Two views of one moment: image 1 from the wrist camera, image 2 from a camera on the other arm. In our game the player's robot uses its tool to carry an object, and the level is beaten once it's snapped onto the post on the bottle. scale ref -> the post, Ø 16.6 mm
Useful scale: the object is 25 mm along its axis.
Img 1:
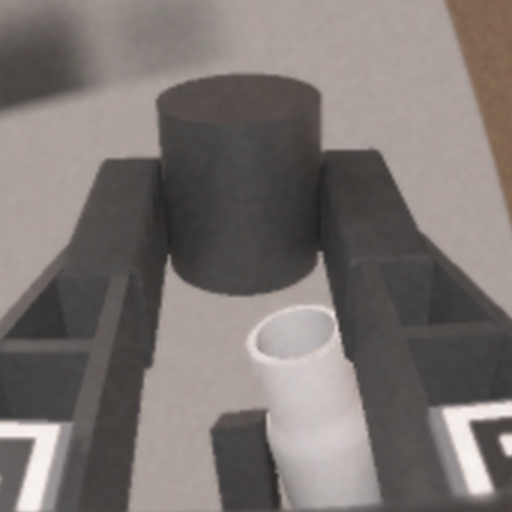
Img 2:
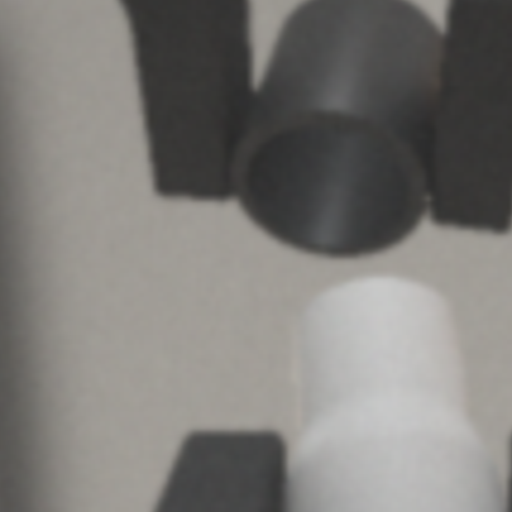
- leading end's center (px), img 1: [244, 255]
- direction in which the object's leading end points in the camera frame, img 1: [0.02, 0.89, 0.46]
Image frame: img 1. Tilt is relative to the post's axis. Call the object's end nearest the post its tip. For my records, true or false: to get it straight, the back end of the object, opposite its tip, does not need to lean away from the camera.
False
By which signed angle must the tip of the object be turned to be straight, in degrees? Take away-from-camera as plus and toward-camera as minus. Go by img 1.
-3.3°
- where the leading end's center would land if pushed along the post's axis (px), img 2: [336, 308]
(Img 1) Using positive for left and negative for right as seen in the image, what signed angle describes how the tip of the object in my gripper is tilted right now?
12.5°
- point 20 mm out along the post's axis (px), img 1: [266, 228]
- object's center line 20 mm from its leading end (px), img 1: [239, 129]
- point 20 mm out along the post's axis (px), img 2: [361, 204]
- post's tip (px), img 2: [374, 332]
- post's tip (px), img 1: [295, 332]
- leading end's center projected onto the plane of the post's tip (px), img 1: [273, 351]
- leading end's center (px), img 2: [327, 189]
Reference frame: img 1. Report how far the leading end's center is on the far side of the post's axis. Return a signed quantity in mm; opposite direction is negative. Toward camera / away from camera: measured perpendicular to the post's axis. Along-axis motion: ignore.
-3.4
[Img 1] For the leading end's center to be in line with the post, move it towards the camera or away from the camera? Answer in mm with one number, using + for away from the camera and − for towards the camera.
3.4
